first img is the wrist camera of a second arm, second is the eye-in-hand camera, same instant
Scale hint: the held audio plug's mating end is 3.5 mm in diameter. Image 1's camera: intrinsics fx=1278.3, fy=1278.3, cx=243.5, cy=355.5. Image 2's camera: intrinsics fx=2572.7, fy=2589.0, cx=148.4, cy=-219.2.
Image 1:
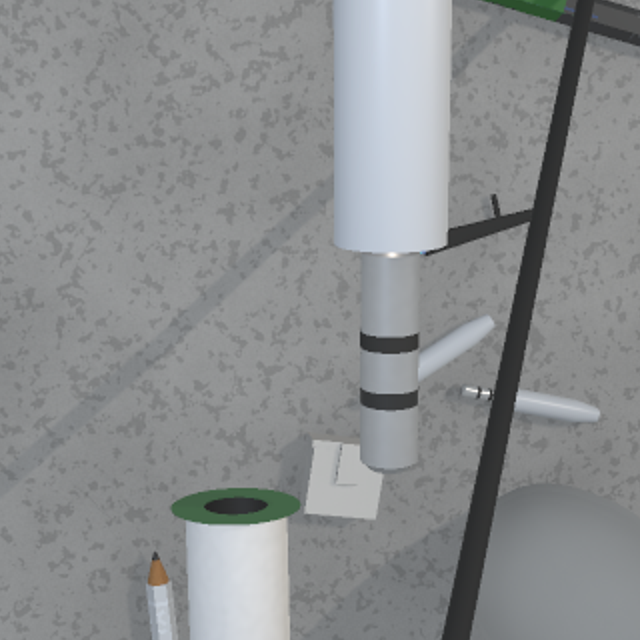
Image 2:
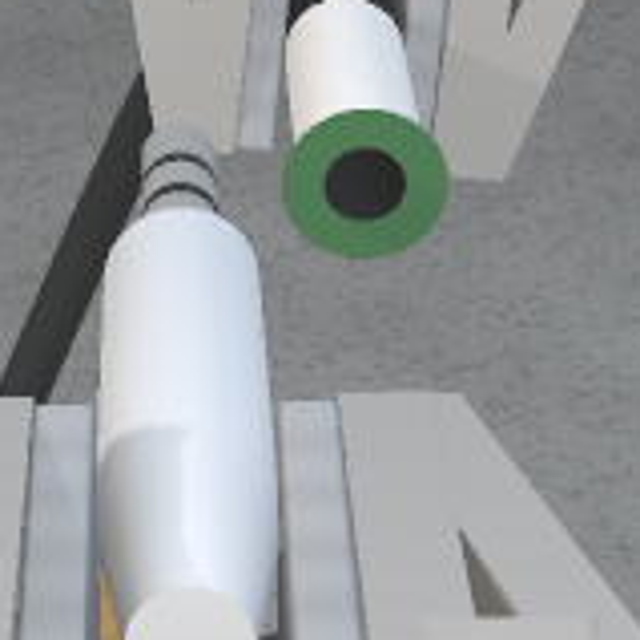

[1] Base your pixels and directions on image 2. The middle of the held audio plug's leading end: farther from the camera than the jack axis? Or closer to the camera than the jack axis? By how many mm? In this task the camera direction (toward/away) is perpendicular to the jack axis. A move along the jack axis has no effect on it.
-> 4.2 mm closer
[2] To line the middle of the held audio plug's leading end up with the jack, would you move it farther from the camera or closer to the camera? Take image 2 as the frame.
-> Farther
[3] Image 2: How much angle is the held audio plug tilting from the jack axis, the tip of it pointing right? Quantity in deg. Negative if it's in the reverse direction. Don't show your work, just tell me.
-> -1
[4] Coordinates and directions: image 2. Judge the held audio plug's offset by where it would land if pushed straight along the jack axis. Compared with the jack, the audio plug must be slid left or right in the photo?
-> Right
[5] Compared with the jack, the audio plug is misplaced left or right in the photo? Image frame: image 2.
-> Left
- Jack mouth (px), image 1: (235, 506)
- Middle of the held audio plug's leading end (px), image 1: (388, 467)
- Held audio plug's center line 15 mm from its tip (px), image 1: (390, 226)
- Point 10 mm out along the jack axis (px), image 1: (231, 352)
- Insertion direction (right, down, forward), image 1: [0.03, 0.99, 0.17]
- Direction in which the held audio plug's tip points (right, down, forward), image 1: [0.02, 0.97, 0.25]
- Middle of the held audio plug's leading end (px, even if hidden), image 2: (178, 152)
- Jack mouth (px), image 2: (364, 184)
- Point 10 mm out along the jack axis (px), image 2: (381, 289)
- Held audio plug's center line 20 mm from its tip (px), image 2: (183, 344)
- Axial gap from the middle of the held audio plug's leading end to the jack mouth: 2.9 mm
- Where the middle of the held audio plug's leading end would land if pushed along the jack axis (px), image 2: (178, 124)
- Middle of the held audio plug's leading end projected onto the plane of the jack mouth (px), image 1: (389, 512)
